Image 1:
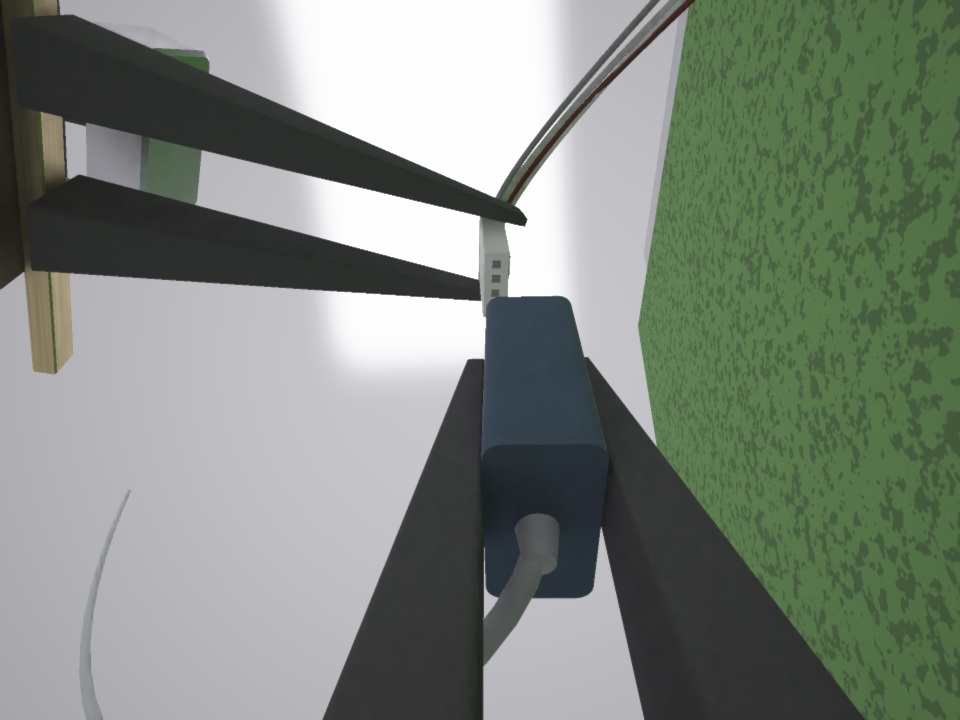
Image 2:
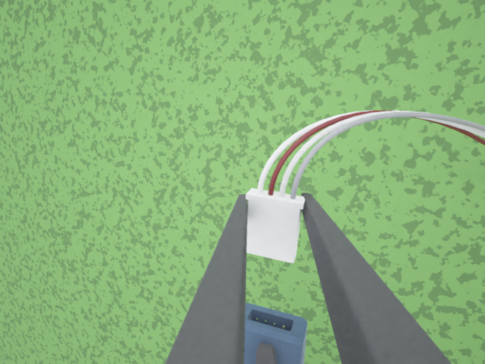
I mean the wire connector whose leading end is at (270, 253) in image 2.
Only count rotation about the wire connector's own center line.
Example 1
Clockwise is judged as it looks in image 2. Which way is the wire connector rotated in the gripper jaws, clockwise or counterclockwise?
Clockwise
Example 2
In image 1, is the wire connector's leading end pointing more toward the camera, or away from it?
Toward
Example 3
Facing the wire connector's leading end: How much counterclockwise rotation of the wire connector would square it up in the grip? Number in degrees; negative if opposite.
-16
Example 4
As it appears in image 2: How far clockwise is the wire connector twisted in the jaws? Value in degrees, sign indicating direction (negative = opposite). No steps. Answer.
16
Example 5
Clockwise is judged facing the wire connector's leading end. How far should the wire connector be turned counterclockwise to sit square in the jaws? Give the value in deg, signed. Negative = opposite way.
-16
